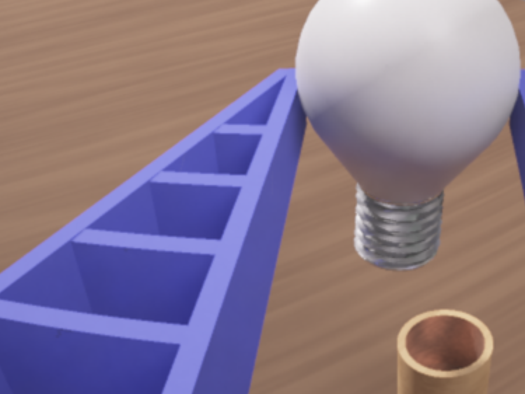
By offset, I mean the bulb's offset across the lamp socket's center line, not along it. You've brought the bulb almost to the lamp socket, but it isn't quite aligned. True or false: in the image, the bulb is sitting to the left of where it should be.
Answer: True
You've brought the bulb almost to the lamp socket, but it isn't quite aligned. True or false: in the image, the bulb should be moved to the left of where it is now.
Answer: False
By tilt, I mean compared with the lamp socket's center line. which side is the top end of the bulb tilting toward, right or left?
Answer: right
